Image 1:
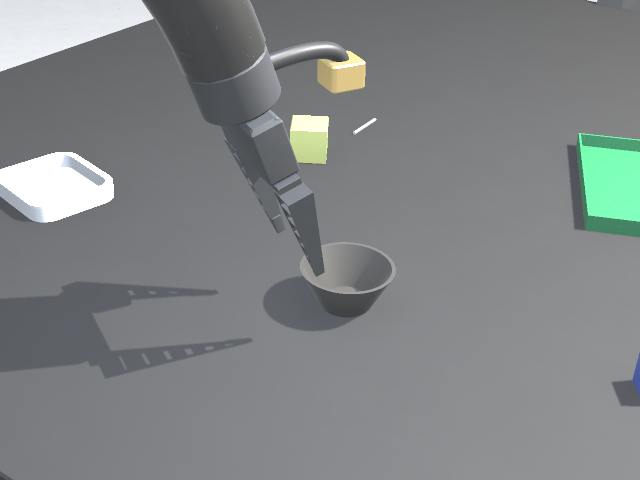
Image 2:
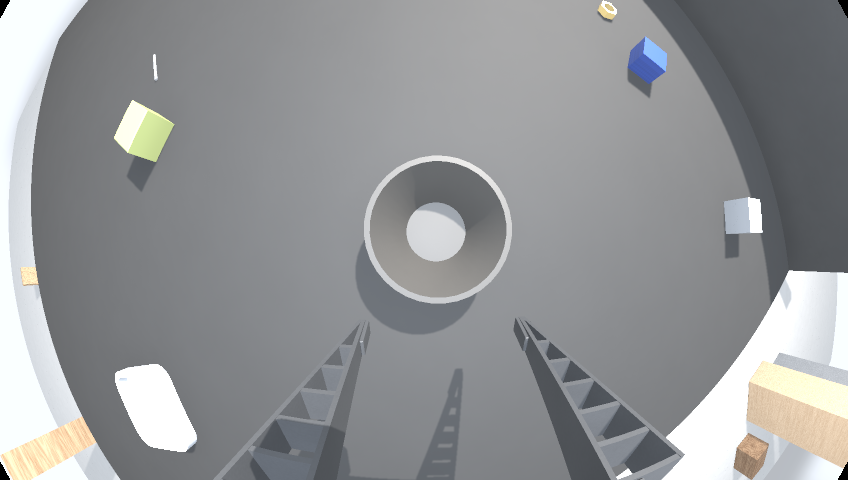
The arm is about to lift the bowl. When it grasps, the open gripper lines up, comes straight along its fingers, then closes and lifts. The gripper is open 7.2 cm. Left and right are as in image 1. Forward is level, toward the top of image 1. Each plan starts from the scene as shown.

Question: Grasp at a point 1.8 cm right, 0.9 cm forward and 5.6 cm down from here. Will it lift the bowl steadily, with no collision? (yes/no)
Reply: no

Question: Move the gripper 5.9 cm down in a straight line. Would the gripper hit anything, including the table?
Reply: No.

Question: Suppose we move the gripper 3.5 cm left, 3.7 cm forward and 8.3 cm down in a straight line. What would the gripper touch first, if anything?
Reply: The table
